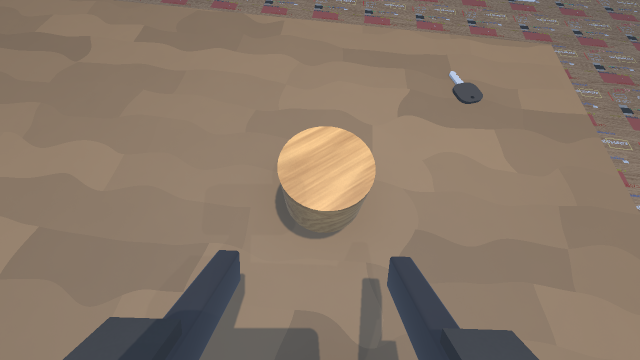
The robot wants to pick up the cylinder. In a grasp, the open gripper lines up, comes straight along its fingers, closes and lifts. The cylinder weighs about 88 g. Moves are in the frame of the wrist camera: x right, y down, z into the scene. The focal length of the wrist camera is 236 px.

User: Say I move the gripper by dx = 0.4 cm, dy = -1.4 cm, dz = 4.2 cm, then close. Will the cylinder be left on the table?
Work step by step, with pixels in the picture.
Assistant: Open fingertips: (266, 223) and (375, 227)
Their height above the table: 1.3 cm
Way in: clear.
The fingers overlap it by 1.4 cm from their tips.
They meet a corner or a slope.
That's too steep for friction to hold.
Answer: Yes
